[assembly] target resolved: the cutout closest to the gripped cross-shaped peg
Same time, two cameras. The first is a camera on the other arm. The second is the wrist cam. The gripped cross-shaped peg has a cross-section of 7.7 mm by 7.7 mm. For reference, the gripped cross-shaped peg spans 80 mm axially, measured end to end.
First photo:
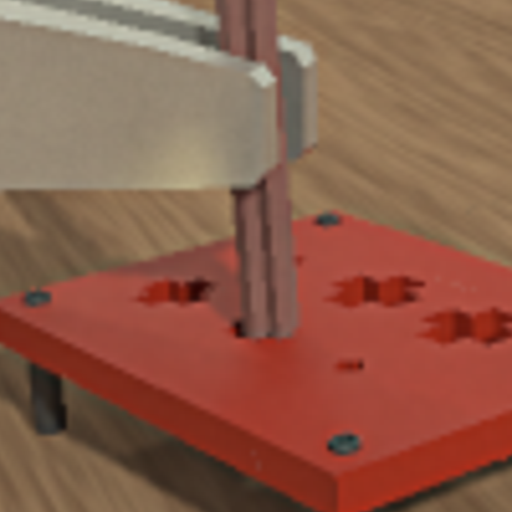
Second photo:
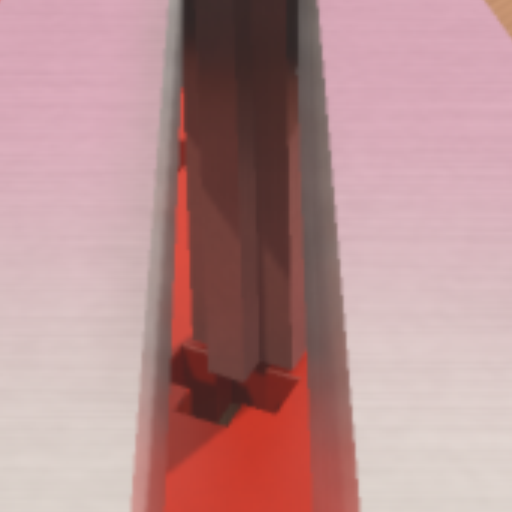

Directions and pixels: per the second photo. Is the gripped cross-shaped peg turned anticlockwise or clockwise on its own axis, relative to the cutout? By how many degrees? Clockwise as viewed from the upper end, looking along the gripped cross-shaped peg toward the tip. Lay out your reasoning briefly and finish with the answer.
Across its tip, its midline runs from (201, 329) to (300, 359)
Matched to the cutout, that would run from (200, 330) to (301, 359)
So it's rolled about 1° clockwise
Final answer: Clockwise, 1°
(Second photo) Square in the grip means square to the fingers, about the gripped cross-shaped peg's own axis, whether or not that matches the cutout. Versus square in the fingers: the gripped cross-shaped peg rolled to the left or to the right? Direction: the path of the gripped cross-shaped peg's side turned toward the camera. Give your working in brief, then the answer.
Across its tip, its midline runs from (201, 329) to (300, 359)
Square in the fingers, that would run from (195, 345) to (305, 343)
So it's rolled about 26° to the left
Final answer: Left
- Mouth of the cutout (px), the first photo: (257, 327)
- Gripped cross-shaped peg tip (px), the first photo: (272, 331)
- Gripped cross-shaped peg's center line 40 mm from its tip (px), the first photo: (249, 53)
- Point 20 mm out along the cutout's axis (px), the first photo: (248, 192)
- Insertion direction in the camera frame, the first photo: [0.03, 0.95, 0.31]
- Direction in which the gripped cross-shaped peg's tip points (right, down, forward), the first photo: [0.05, 0.95, 0.30]
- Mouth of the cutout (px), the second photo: (228, 378)
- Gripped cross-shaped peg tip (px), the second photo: (250, 344)
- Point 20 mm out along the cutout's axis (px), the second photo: (223, 132)
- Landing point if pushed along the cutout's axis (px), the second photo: (250, 347)
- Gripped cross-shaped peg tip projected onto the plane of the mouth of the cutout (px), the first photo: (272, 333)
